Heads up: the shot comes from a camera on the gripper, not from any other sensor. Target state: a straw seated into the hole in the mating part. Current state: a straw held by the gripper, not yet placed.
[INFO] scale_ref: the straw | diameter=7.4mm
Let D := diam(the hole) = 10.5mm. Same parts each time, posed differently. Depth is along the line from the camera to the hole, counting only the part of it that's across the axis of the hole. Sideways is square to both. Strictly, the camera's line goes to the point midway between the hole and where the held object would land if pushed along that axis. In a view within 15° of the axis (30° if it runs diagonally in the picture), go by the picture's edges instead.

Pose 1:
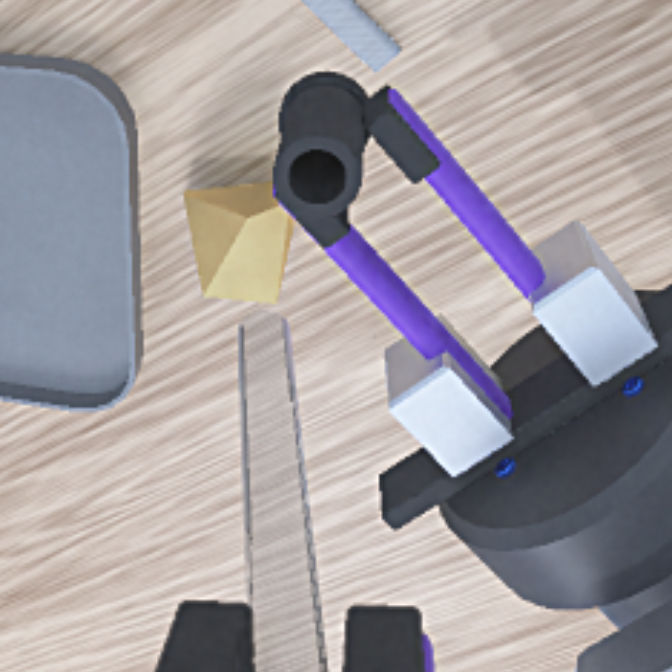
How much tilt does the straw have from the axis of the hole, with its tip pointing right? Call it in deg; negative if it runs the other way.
-7

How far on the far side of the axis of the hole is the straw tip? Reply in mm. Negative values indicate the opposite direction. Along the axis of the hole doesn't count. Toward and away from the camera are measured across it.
4

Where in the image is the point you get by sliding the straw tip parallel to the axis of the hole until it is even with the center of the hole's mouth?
[291, 192]

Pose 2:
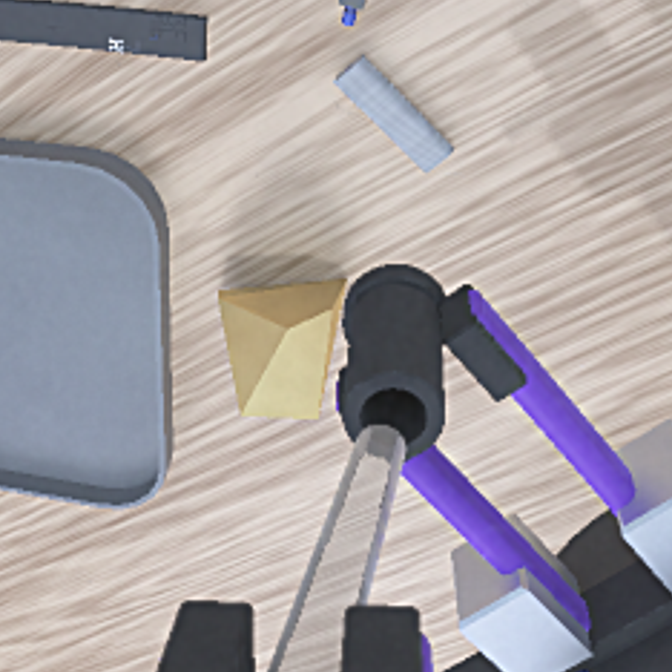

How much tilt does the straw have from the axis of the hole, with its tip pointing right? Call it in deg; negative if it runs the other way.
5

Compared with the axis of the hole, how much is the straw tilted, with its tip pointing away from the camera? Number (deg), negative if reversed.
15

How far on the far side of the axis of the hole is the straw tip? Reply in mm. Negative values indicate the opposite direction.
-2

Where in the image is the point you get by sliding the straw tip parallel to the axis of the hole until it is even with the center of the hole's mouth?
[382, 403]

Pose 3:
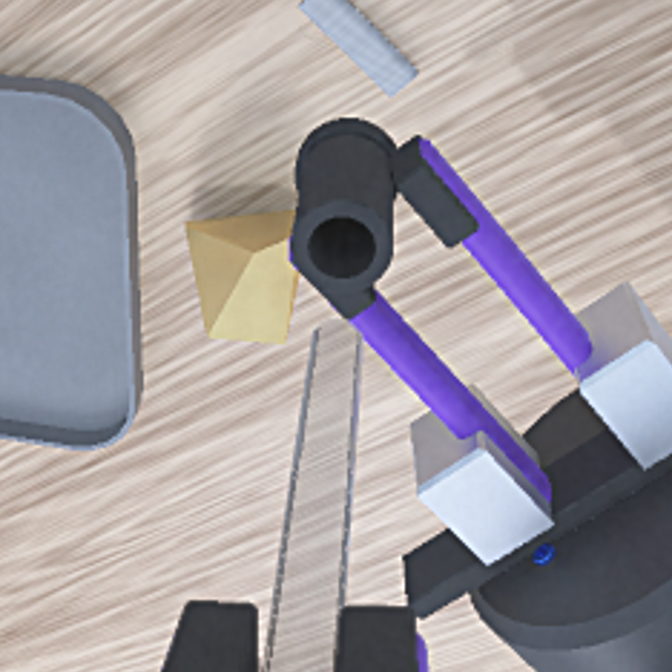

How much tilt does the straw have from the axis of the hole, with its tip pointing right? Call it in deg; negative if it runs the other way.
1

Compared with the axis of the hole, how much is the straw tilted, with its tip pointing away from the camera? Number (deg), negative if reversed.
1

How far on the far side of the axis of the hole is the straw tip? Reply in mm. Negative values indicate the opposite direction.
4

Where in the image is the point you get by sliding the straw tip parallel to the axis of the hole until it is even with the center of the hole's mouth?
[342, 274]

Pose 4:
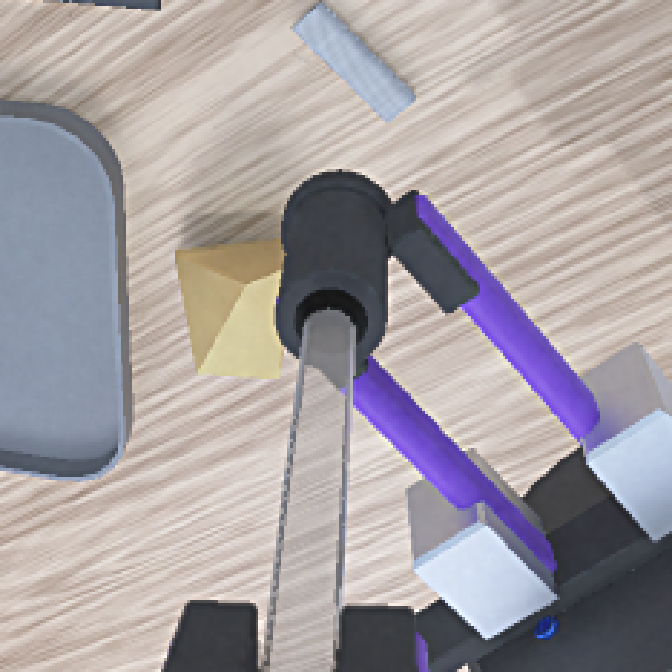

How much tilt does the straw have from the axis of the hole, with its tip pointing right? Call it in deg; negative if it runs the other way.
0

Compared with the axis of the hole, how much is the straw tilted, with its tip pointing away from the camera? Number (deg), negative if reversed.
0

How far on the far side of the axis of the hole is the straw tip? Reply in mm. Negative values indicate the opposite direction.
0

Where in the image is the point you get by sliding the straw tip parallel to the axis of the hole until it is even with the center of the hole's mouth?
[330, 321]

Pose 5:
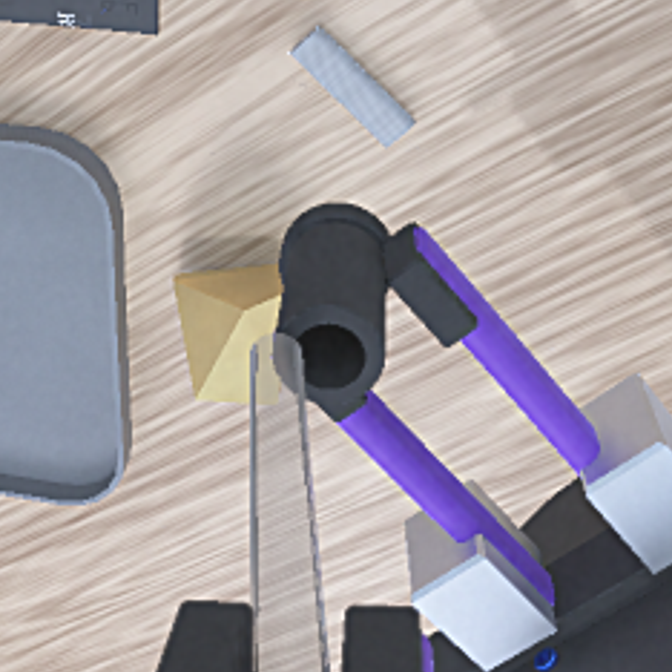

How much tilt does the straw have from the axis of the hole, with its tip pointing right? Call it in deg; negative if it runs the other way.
-5

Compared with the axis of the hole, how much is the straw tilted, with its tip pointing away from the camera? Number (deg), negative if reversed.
3

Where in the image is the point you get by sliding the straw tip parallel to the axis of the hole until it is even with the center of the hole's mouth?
[275, 355]

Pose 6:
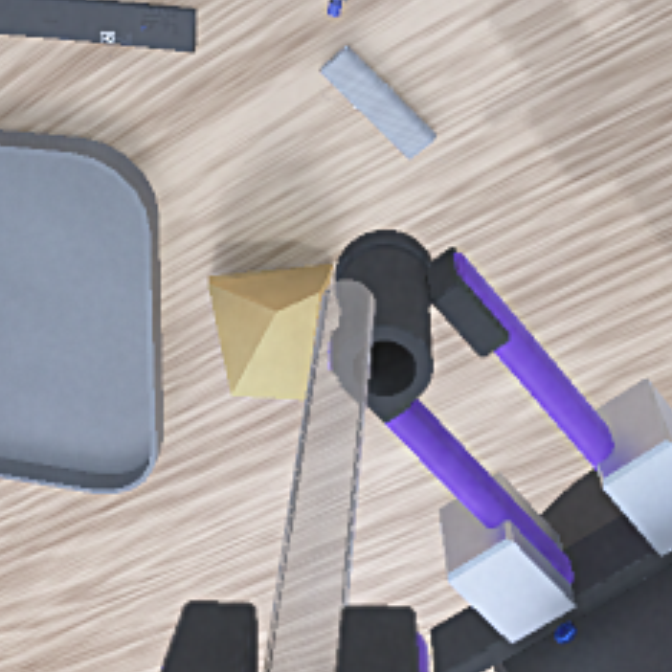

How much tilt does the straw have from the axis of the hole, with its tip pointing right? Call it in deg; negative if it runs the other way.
2

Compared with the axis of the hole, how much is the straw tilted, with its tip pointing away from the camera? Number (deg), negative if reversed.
-4

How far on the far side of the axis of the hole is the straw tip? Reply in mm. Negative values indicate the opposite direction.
-24

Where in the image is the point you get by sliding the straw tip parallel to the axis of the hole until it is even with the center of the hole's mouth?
[352, 234]

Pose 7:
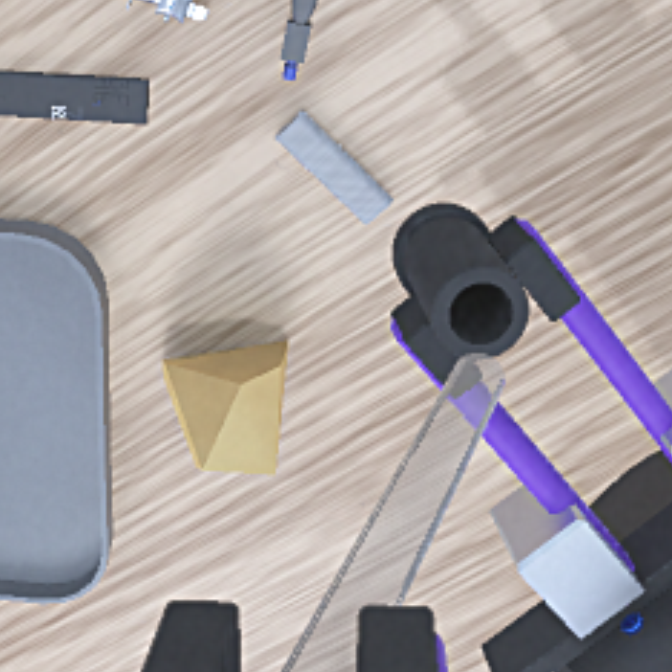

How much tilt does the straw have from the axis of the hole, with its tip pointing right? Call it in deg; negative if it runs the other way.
22

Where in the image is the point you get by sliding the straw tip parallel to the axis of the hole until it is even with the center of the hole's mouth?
[446, 317]

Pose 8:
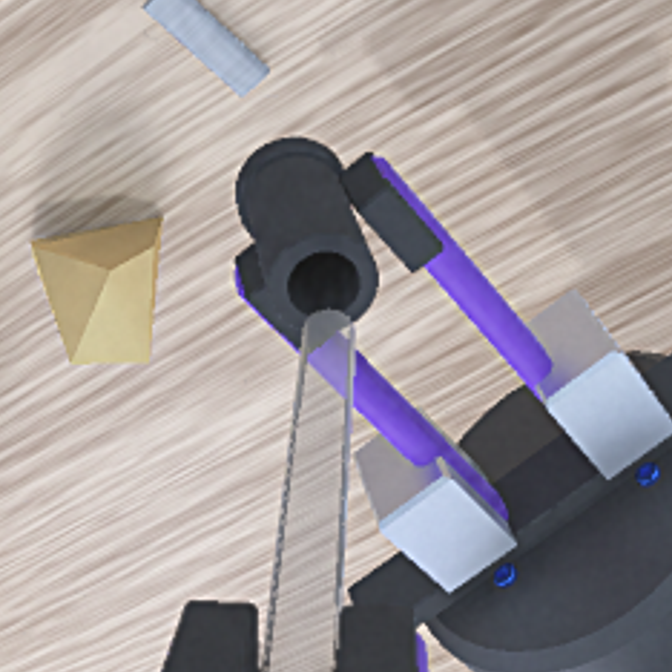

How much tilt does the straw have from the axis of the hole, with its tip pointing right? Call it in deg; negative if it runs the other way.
10

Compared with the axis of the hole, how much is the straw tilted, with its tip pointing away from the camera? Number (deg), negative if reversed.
4

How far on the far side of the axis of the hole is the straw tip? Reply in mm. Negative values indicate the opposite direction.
4

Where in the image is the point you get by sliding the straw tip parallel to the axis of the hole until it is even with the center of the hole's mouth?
[323, 314]
